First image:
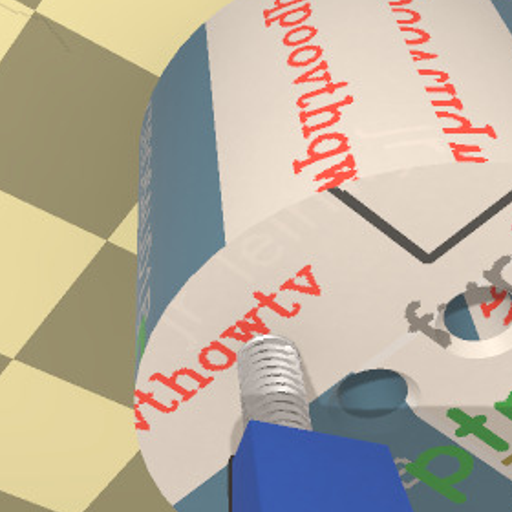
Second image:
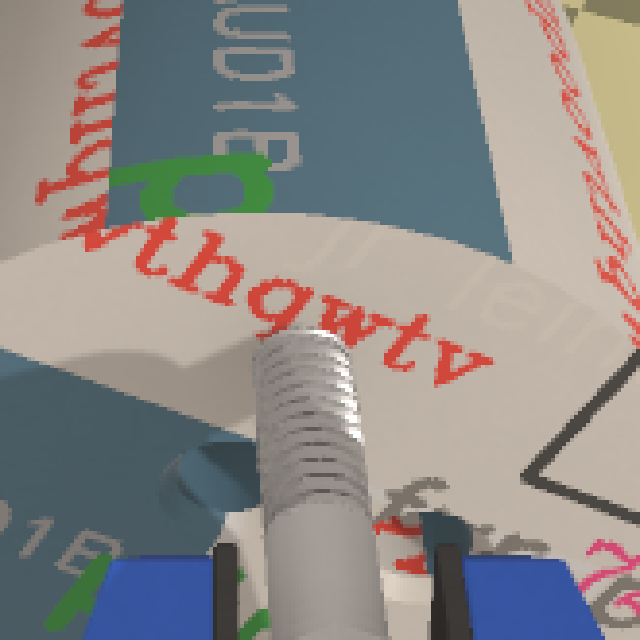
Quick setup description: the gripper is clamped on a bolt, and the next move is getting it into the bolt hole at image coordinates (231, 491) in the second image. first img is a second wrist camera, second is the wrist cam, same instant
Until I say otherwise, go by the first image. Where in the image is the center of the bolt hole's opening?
(374, 402)

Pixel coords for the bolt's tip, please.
(267, 356)

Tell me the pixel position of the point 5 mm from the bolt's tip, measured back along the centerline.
(273, 400)

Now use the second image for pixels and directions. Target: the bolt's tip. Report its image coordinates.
(301, 359)

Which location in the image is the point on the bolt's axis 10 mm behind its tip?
(316, 513)

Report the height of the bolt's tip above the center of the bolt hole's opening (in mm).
0.2

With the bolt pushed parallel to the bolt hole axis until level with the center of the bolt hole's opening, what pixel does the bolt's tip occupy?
(301, 355)

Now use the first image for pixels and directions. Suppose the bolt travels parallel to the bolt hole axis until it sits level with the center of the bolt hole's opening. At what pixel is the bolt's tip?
(267, 354)

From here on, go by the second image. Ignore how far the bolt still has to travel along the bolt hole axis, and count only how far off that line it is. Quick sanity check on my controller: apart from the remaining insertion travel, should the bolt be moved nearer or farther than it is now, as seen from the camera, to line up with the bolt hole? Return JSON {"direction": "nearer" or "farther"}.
{"direction": "farther"}

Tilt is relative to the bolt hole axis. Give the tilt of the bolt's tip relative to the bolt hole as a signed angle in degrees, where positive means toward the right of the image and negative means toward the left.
-2°

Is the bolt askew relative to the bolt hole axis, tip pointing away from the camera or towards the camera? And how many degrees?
1 degree away

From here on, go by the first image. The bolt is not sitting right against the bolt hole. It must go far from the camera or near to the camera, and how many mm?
Far from the camera, by 8.8 mm.

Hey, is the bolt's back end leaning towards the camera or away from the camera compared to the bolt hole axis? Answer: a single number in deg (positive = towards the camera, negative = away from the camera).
2
